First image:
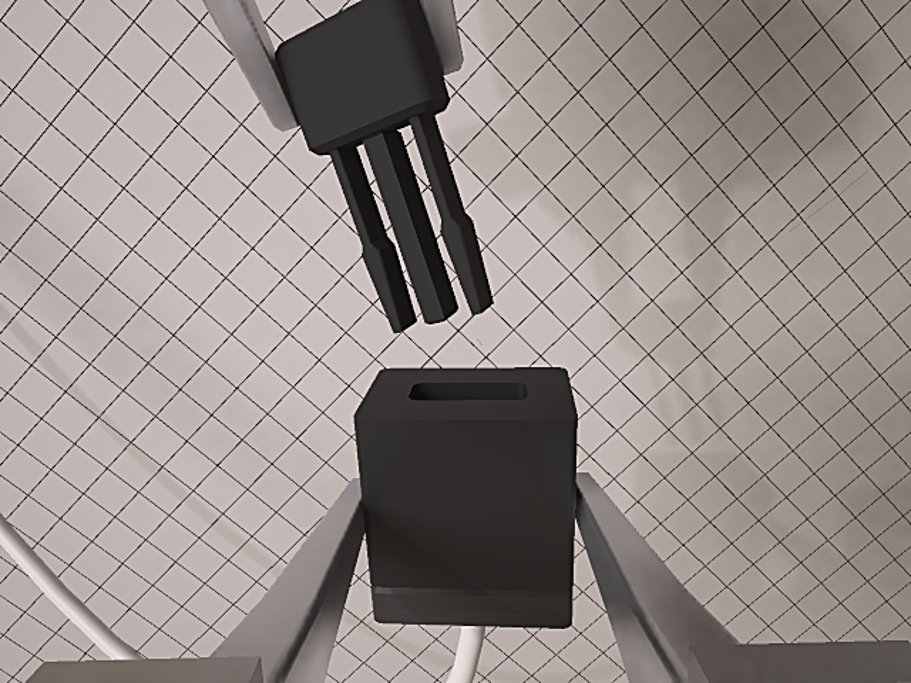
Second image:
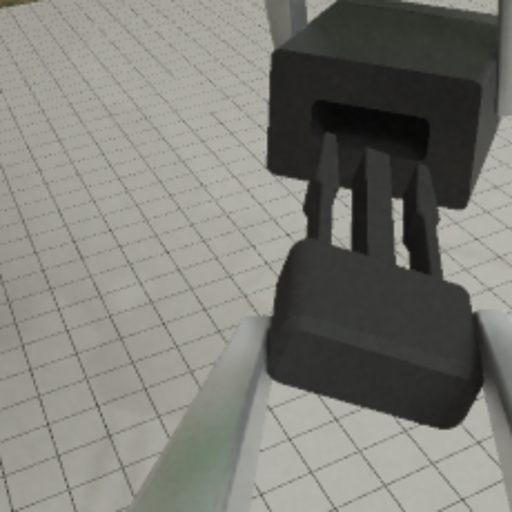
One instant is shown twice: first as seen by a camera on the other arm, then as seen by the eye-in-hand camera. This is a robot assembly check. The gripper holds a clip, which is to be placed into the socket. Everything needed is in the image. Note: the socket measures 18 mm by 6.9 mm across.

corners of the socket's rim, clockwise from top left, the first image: (414, 382), (526, 382), (527, 400), (407, 400)
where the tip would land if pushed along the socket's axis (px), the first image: (446, 390)
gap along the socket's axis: 12 mm
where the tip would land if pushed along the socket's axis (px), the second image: (391, 134)
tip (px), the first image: (443, 318)
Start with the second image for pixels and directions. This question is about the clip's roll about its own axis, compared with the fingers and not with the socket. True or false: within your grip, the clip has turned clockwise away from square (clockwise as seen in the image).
True
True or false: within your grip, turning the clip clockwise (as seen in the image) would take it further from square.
True
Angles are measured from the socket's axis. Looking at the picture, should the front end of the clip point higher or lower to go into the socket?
lower
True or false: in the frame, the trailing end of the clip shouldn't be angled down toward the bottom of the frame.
True
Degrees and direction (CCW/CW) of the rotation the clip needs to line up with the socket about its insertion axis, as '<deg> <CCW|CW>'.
17 CCW
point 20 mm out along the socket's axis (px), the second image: (328, 186)
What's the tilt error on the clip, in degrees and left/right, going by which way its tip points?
16° left
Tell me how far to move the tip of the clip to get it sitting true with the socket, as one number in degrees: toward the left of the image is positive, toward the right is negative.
-16°
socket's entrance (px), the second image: (369, 130)
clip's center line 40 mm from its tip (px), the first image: (349, 40)
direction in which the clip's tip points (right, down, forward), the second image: [-0.01, -0.42, 0.91]
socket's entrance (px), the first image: (468, 391)
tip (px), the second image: (370, 166)
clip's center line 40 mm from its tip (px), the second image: (375, 363)
